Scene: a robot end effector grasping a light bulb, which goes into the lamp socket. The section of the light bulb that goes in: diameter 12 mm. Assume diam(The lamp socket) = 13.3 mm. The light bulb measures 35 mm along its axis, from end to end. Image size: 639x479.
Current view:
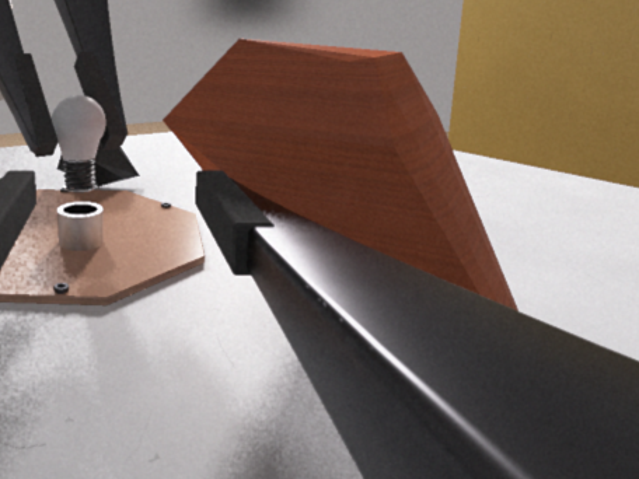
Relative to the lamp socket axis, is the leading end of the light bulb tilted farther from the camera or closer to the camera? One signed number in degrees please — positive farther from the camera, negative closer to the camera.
0.0
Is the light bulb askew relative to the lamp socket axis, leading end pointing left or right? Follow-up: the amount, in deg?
0.0°
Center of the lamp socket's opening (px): (80, 209)
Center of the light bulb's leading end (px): (79, 188)
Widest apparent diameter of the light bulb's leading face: 31 px
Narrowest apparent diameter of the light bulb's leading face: 9 px
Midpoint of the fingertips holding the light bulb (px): (82, 146)
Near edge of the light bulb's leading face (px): (79, 192)
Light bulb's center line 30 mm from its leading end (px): (78, 108)
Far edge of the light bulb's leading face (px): (79, 183)
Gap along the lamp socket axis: 8 mm
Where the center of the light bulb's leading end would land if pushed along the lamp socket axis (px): (79, 209)
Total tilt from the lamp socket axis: 0.0°
